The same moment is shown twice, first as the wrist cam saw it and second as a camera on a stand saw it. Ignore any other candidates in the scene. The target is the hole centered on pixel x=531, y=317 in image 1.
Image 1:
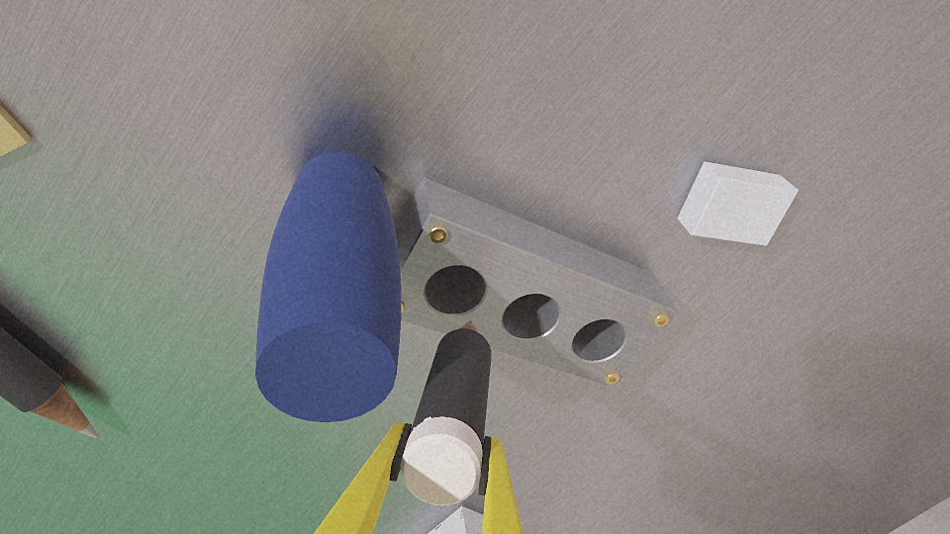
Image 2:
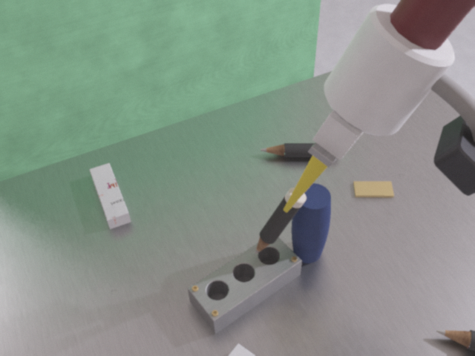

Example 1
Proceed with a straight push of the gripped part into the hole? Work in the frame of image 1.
No. Tilt the gripped part's back end 6 deg right and 23 deg farther from the camera, pivoting on its leading end. Move the gripped part 22 mm right and 8 mm farther from the camera. Then guide it straight in.
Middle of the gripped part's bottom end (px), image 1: (470, 323)
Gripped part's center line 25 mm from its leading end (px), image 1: (465, 349)
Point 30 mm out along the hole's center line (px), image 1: (551, 374)
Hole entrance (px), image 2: (243, 272)
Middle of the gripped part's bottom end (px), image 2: (255, 253)
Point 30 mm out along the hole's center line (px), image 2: (243, 255)
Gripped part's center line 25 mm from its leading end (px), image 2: (265, 239)
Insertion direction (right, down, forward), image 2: [0.03, 0.66, 0.75]
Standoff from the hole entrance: 3 mm
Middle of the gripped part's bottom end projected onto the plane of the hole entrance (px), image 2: (255, 254)
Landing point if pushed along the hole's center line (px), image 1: (469, 317)
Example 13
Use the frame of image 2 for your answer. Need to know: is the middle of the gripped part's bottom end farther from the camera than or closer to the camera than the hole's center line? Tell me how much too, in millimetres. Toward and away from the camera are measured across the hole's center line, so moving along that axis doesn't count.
20 mm farther
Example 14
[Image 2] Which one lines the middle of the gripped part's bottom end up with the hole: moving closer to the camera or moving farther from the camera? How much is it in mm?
20 mm closer
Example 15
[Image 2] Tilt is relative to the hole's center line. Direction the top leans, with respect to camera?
Away from the camera.
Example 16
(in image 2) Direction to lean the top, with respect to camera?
Toward the camera.
